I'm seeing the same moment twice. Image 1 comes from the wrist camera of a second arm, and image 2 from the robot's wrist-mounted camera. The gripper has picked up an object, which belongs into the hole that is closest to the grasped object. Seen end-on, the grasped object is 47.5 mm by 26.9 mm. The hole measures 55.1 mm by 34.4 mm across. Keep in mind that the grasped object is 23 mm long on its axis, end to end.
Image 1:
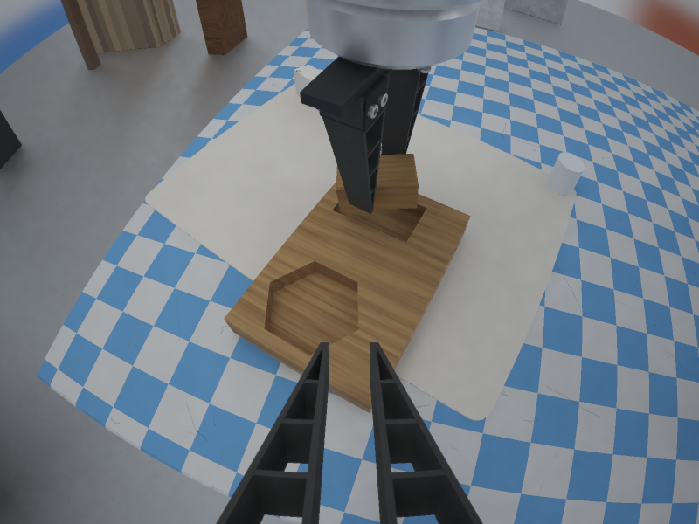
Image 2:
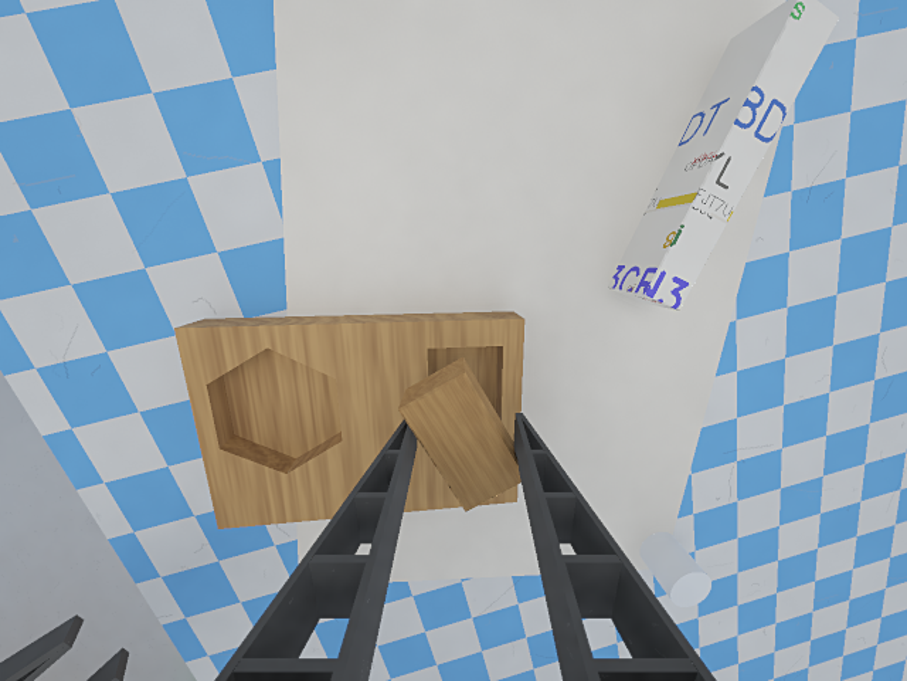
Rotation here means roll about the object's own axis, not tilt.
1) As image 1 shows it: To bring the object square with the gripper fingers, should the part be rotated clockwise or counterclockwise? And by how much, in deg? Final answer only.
30° clockwise

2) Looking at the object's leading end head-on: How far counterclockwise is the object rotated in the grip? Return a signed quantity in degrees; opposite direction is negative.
-30

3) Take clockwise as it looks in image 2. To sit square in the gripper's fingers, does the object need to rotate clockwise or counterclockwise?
clockwise

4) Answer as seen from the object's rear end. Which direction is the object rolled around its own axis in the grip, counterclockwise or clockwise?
counterclockwise
